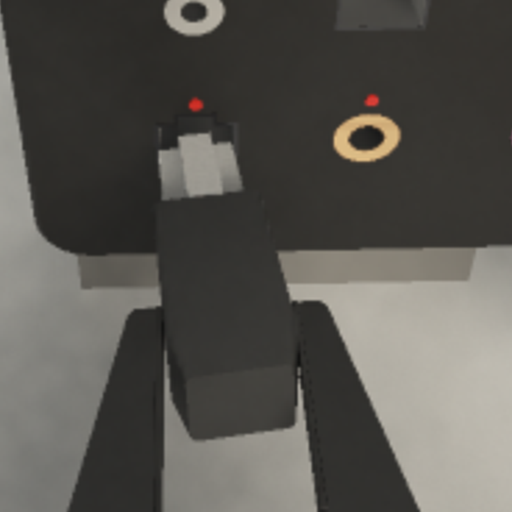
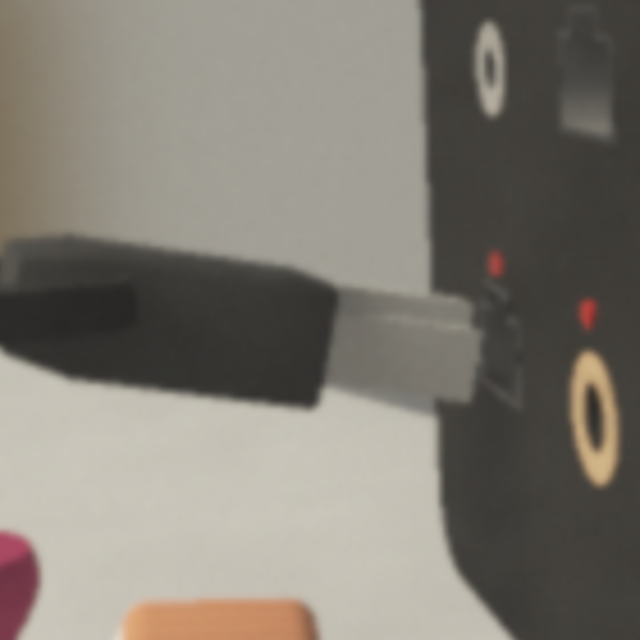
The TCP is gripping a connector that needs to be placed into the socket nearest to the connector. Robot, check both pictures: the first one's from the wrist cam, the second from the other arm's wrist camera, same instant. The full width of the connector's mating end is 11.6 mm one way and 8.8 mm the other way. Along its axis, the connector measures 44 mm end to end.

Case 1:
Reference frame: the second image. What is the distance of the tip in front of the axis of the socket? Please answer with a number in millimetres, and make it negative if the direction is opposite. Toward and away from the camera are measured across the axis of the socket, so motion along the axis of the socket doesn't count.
-0.2

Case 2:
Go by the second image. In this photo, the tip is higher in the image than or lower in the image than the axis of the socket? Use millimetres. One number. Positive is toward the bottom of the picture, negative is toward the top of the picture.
0.1

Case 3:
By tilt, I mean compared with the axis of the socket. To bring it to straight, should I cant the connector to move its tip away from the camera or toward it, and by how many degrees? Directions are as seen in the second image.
Tip toward the camera, 8°

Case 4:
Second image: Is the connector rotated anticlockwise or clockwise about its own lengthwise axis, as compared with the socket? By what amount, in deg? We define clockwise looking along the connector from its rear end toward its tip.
2° anticlockwise
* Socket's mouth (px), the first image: (196, 142)
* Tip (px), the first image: (195, 163)
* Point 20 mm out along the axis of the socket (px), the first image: (200, 249)
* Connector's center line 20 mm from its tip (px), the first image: (212, 252)
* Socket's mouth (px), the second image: (500, 353)
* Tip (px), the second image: (456, 357)
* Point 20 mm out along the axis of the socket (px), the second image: (295, 370)
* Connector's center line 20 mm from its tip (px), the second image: (257, 330)
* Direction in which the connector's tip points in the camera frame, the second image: [0.95, 0.15, 0.27]
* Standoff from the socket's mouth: 4.3 mm
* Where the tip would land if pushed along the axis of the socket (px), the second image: (500, 354)
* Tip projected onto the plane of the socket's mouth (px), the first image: (195, 142)

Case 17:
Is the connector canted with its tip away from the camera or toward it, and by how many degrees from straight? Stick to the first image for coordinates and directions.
Tip away from the camera, 13°

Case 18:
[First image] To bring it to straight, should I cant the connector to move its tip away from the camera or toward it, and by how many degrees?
Tip toward the camera, 13°
